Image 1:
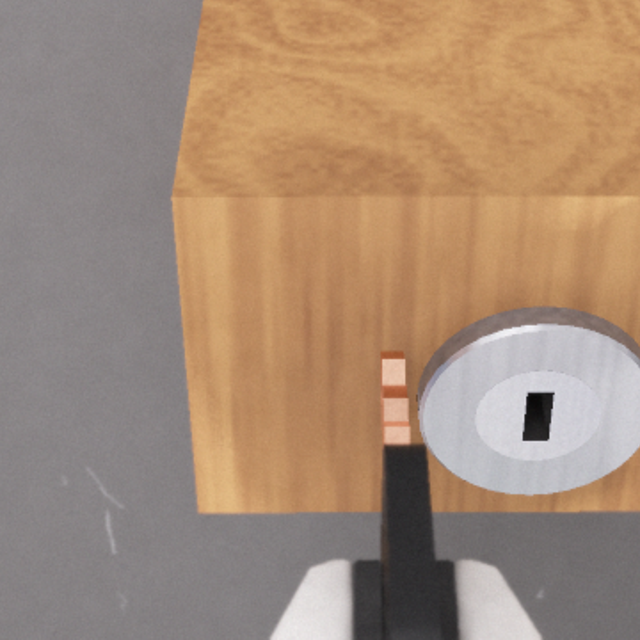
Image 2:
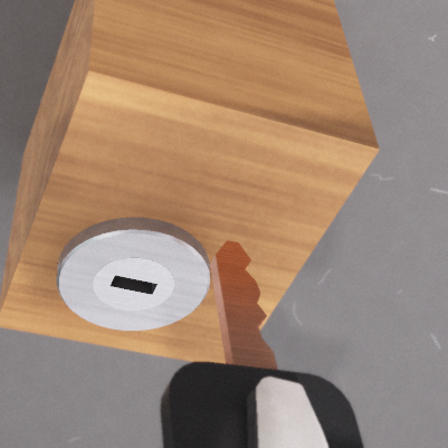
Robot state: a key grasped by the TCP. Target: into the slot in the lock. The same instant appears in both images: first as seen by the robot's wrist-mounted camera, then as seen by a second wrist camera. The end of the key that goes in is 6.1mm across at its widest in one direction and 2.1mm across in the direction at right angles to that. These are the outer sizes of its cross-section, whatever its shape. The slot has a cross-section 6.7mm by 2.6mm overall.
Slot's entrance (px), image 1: (538, 416)
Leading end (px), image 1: (391, 358)
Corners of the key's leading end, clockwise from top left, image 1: (380, 350), (403, 350), (402, 366), (380, 366)
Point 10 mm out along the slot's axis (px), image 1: (551, 497)
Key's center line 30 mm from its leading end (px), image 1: (404, 623)
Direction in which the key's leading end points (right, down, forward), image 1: [0.00, -0.50, 0.87]
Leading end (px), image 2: (230, 246)
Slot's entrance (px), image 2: (133, 284)
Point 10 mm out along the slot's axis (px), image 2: (132, 339)
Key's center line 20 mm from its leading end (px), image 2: (252, 367)
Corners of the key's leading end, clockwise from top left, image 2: (226, 240), (238, 242), (233, 251), (221, 250)
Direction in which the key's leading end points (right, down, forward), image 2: [-0.13, -0.65, 0.75]
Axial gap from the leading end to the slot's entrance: 2 mm
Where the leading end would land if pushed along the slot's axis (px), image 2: (229, 235)
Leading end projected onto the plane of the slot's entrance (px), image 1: (391, 342)

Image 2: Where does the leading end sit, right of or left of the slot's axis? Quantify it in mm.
Right, 14 mm

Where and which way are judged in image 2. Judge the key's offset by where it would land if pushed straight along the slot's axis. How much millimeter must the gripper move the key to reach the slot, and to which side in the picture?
14 mm to the left

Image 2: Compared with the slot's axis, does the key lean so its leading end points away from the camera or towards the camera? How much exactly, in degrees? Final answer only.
Towards, 1.3 degrees

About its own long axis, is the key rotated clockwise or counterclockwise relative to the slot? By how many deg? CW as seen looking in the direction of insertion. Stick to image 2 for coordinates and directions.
0.0 degrees

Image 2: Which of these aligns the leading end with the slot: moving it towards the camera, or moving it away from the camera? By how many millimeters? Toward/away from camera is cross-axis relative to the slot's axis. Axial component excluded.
Away, 10 mm

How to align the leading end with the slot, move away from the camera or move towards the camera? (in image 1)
Away

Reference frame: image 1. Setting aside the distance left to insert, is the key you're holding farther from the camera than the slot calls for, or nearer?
Nearer
